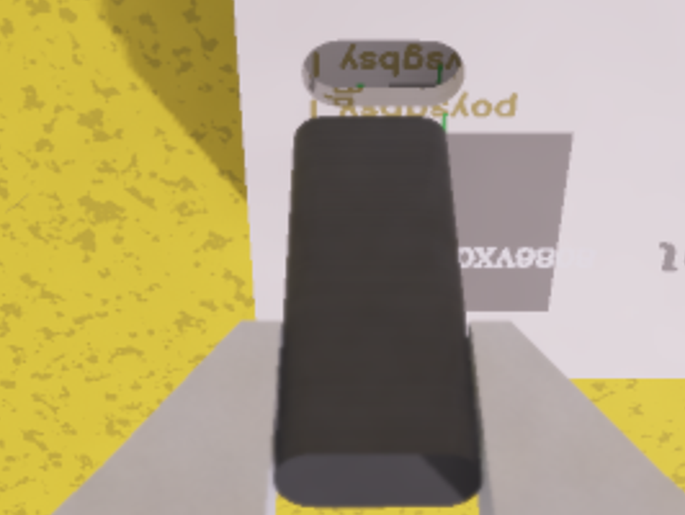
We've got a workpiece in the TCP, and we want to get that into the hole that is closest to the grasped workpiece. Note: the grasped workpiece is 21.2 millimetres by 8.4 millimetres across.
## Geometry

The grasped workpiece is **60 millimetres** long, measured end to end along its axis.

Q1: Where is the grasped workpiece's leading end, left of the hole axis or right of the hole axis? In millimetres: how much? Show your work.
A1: Tip at (370, 141), hole at (383, 74)
Gap along the axis ≈ 16.8 mm
Pushed straight in, it lands at (369, 76)
Its miss has a component of 14.1 px left
Scale that way ≈ 6.78 px/mm
Offset = 14.1 / 6.78 = 2.1 mm
Answer: left, 2.1 mm

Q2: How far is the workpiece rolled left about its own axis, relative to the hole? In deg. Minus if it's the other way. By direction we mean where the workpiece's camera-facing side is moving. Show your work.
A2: Across its tip, its midline runs from (294, 141) to (446, 141)
Matched to the hole, that would run from (294, 141) to (446, 141)
So it's rolled about 0°
Answer: 0

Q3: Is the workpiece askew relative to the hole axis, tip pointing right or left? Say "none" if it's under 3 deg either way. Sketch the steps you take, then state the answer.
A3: Tip at (370, 141)
50 mm back along its center line: (376, 407)
If it were straight, that would be at (374, 407)
The difference has a component of 1.7 px right
At about 9.36 px/mm, that's 1.7 / 9.36 = 0.2 mm
Its back end leans asin(0.2 / 50) = 0° that way
Answer: none
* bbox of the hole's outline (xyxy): [302, 40, 464, 107]
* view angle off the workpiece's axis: 34 deg
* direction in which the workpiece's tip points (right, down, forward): [0.00, -0.66, 0.75]
